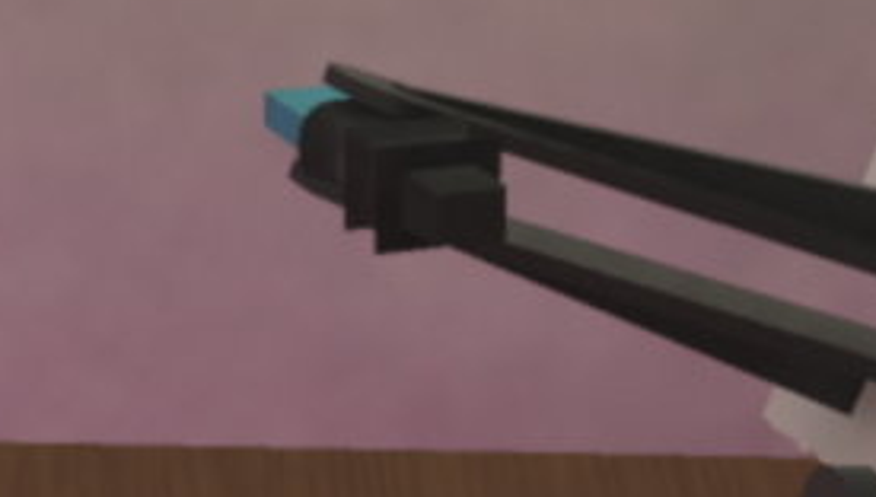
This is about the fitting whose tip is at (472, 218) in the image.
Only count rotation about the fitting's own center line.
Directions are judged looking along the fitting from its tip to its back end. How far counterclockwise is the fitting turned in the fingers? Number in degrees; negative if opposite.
21.7

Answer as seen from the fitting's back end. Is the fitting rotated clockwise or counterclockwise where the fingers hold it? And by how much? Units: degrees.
21.7° clockwise

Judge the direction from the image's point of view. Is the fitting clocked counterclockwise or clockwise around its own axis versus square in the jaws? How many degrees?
21.7° counterclockwise
